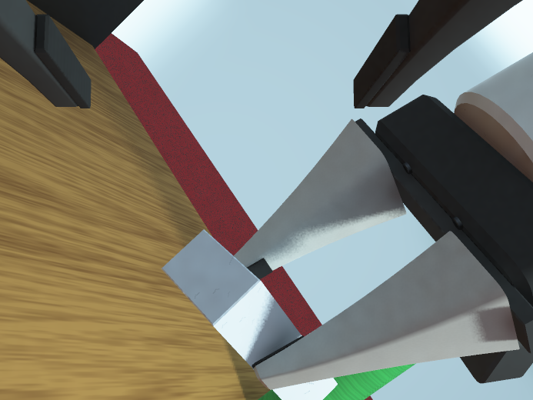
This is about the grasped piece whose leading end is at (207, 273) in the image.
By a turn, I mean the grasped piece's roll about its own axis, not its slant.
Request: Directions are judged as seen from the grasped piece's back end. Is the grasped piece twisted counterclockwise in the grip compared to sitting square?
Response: No
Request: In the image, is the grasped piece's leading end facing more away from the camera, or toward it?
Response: Toward
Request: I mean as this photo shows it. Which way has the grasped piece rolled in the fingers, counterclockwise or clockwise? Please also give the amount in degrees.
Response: Counterclockwise, 17°
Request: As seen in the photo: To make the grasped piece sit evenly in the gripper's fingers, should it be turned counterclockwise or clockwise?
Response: Clockwise
